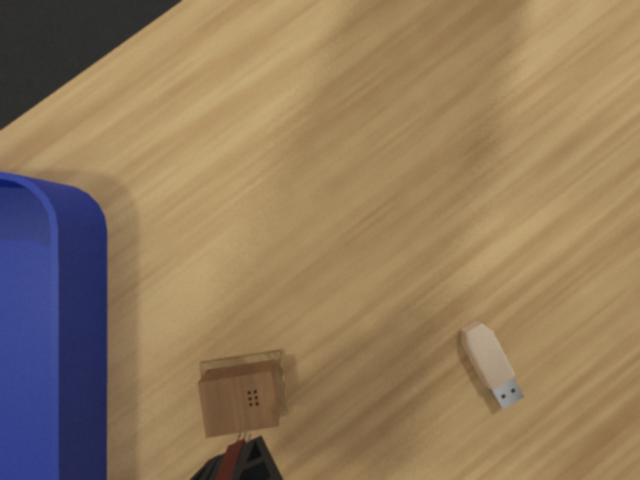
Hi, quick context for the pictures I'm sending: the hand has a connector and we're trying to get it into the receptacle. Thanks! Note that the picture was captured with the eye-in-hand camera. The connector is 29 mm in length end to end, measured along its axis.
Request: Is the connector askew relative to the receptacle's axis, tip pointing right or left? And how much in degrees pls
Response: Unclear from this view: probably between 18° left and 11° right. A closer look or another angle would help.

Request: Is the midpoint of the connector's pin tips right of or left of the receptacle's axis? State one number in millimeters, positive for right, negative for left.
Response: 1.8

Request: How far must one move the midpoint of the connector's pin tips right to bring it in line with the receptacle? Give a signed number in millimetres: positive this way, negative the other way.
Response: -1.8

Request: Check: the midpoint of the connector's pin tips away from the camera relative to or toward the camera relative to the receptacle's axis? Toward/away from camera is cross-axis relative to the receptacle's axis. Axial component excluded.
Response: away

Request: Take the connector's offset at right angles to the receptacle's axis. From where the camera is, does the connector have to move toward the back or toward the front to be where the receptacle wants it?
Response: front

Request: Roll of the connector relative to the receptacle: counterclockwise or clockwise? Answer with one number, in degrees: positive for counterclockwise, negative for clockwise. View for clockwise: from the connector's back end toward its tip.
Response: 18

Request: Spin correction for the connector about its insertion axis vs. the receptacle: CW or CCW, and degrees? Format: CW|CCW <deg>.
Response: CW 18

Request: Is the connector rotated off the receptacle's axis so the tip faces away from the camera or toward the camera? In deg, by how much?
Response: Hard to tell from this view: probably between 11° toward and 18° away. I'd look again from closer, or from another side.
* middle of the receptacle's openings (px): [253, 398]
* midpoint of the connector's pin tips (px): [247, 436]
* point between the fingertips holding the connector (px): [240, 458]
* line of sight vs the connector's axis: 37°
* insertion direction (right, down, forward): [-0.06, -0.02, 1.00]
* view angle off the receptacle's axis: 29°
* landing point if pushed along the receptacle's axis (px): [254, 409]
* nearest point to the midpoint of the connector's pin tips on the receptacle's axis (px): [245, 423]
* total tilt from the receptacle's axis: 3°
